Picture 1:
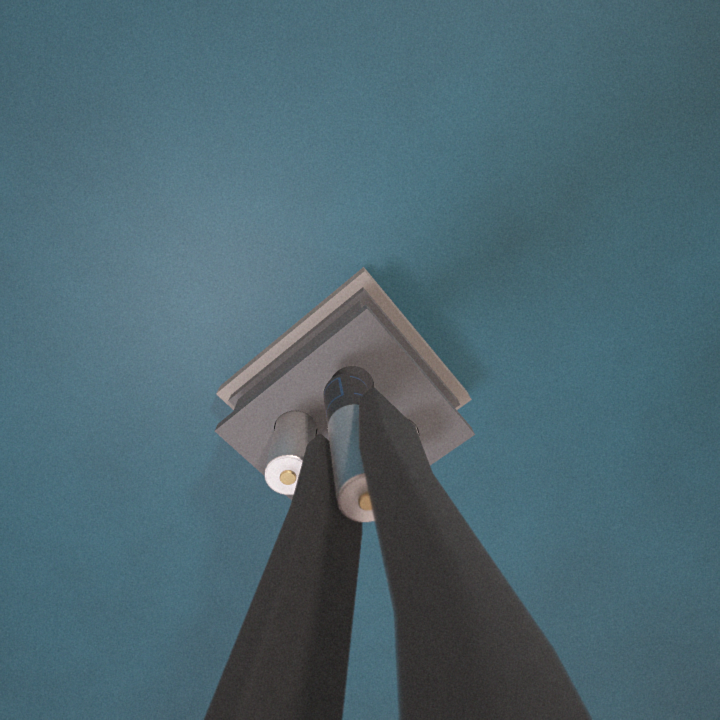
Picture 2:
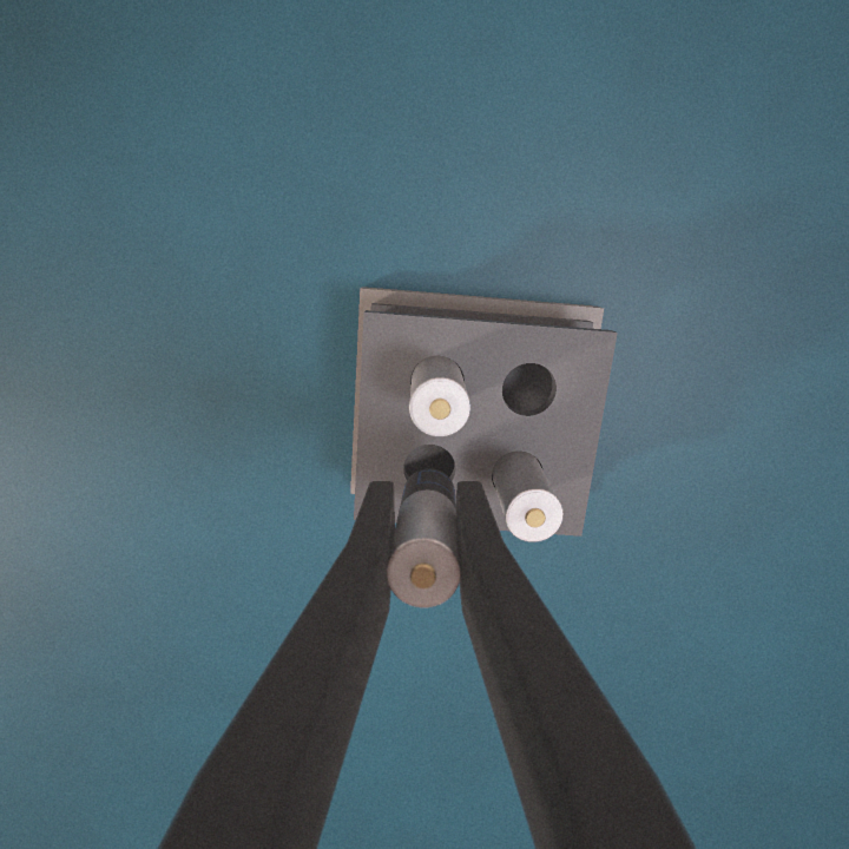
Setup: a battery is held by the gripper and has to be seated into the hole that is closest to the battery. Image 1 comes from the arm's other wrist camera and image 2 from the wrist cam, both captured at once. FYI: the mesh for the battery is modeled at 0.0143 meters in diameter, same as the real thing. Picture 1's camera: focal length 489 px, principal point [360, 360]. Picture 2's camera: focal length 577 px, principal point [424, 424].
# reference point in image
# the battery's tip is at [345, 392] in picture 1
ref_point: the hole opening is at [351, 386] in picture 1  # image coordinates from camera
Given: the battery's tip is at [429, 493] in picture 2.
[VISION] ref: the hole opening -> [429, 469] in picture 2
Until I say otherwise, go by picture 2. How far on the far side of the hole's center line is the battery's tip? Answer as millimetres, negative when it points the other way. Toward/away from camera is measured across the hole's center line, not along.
3
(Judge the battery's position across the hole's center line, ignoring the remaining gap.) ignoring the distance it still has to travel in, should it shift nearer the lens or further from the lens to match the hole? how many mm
nearer the lens, 3 mm
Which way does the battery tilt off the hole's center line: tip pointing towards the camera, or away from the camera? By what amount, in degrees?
5.6° away
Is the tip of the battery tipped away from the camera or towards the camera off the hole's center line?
away
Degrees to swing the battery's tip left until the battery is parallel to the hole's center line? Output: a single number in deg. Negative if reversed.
1.8
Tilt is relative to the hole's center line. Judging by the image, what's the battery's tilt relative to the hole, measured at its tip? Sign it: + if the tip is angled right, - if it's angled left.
1.8°
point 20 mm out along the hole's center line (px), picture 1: [353, 415]
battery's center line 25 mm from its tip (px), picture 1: [355, 437]
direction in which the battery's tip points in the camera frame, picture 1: [-0.13, -0.42, 0.90]
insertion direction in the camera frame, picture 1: [-0.04, -0.38, 0.92]
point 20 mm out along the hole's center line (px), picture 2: [430, 497]
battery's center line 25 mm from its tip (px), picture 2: [426, 526]
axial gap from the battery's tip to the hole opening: 10 mm
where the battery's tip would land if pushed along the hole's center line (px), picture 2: [429, 479]
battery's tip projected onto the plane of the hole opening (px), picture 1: [345, 379]
